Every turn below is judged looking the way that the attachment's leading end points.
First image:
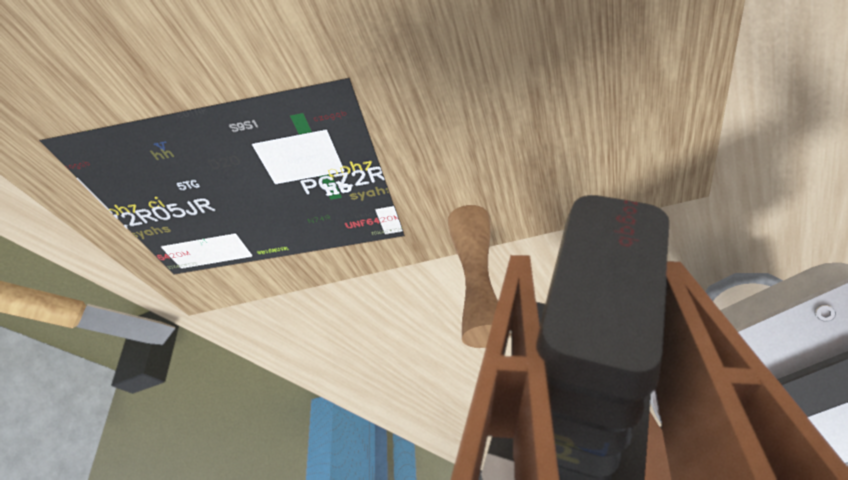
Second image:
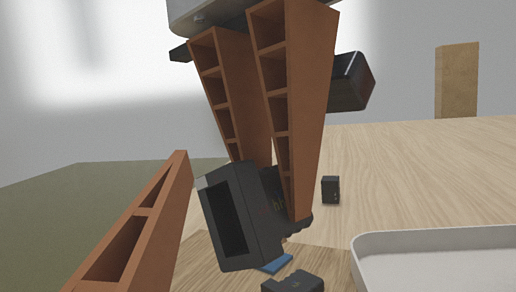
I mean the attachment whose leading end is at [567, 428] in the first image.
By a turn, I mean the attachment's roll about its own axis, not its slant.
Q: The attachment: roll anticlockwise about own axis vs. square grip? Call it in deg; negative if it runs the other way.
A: -15
